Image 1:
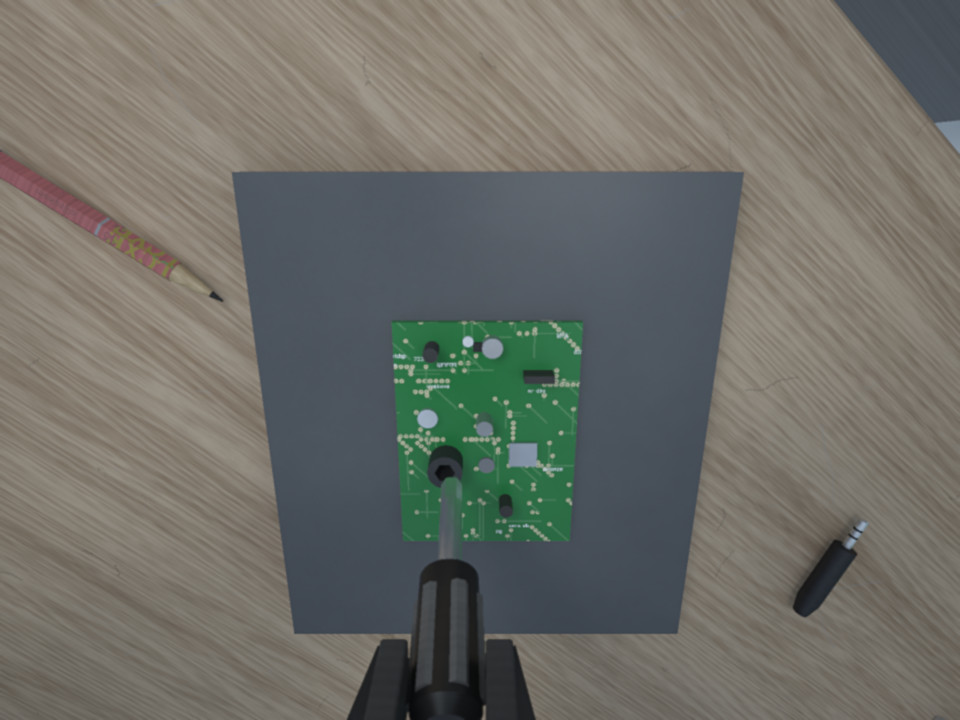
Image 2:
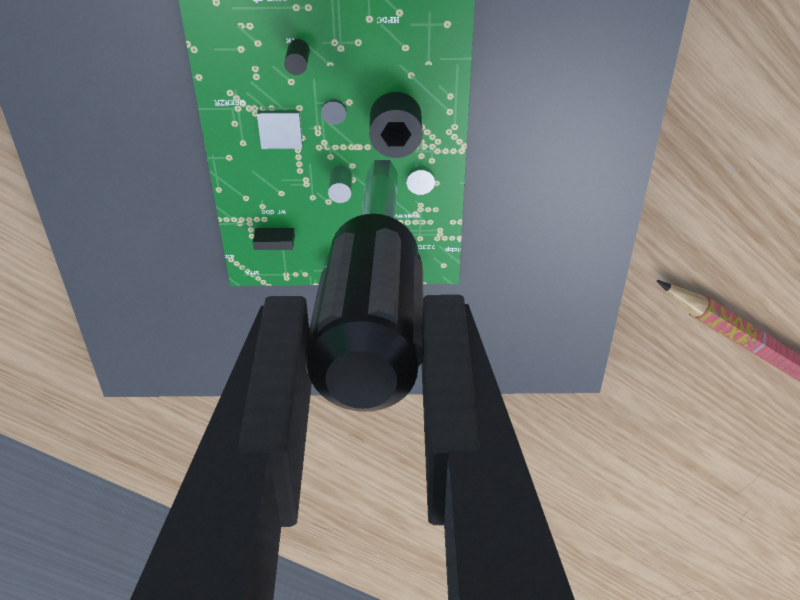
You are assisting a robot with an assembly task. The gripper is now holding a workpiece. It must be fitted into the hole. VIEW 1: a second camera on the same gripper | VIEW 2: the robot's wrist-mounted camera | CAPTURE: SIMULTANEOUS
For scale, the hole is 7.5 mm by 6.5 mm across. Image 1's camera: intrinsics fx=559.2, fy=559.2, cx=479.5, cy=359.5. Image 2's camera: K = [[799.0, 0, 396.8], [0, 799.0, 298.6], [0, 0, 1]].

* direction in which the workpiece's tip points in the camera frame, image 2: [0.02, -0.52, 0.86]
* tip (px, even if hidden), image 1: (451, 483)
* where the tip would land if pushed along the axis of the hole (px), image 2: (383, 145)
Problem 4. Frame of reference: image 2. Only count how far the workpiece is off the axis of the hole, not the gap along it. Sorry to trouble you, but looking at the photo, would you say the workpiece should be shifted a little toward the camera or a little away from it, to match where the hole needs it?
toward
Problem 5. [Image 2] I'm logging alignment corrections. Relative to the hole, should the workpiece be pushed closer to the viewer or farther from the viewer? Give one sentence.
It should be pushed closer to the viewer.
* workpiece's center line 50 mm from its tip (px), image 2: (371, 281)
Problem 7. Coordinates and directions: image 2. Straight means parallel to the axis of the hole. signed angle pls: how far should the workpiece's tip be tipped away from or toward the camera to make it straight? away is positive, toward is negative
-9°
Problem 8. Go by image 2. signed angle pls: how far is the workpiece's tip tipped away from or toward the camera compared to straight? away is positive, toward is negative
+9°
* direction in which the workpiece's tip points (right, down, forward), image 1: [-0.03, -0.47, 0.88]
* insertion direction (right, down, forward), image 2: [-0.01, -0.65, 0.76]
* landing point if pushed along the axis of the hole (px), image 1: (453, 466)
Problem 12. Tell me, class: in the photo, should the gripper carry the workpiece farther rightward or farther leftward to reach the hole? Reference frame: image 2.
It should carry it farther rightward.
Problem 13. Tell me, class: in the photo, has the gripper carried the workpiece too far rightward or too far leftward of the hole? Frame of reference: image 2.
It has carried it too far leftward.
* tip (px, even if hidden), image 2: (382, 171)
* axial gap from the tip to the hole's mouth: 12.0 mm
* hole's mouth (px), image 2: (395, 134)
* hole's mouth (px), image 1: (444, 473)
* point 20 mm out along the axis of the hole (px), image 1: (441, 504)
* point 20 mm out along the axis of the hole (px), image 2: (396, 179)
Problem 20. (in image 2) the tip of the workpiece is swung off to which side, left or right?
right
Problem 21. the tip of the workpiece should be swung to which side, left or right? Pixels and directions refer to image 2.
left
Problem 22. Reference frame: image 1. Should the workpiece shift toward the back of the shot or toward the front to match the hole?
Toward the back
